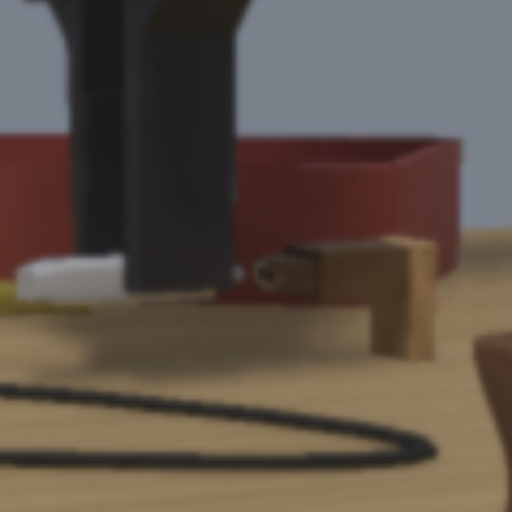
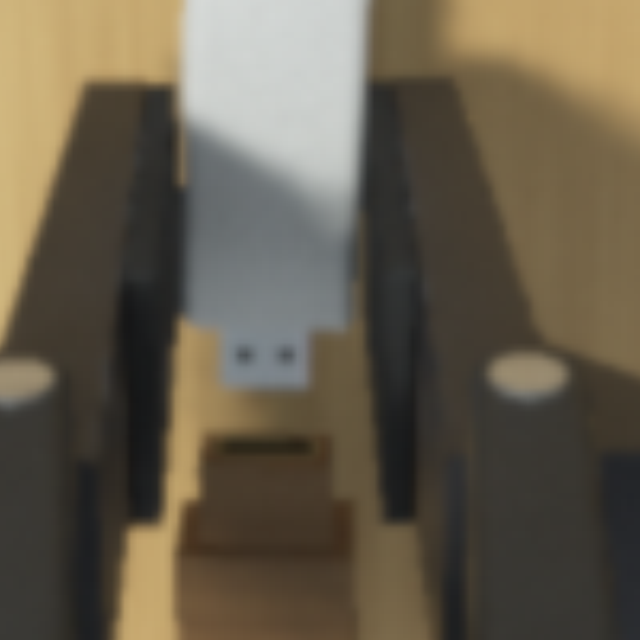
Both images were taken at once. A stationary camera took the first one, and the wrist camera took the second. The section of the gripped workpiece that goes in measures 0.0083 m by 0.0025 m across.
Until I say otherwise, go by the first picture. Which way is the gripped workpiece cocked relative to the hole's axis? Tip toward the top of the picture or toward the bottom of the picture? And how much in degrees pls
0°
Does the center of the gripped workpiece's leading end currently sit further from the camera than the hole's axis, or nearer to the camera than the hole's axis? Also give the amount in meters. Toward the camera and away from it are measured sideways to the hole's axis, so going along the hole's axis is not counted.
0.0002 m nearer
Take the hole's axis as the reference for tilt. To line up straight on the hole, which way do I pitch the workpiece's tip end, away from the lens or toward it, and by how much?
Away from the lens, 2°
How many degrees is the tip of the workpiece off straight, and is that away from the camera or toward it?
2°, toward the camera
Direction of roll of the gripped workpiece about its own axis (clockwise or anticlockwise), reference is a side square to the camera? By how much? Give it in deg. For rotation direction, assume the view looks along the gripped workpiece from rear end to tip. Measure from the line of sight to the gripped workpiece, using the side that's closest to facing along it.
Unclear from this view: somewhere between 38° clockwise and 9° anticlockwise. A closer look or another angle would help.
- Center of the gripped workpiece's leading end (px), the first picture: (235, 273)
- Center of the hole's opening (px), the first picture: (265, 275)
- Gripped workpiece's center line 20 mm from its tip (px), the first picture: (139, 278)
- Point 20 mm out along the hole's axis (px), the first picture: (172, 280)
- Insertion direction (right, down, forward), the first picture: [0.93, -0.11, 0.36]
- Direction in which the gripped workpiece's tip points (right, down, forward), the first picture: [0.94, -0.10, 0.33]
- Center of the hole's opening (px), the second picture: (266, 447)
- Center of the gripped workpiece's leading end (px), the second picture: (264, 383)
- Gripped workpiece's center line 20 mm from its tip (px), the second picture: (271, 167)
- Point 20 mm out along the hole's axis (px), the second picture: (264, 236)
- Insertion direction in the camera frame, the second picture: [0.00, 0.95, 0.32]
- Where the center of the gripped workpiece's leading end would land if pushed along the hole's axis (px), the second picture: (264, 451)
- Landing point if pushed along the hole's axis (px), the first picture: (265, 271)
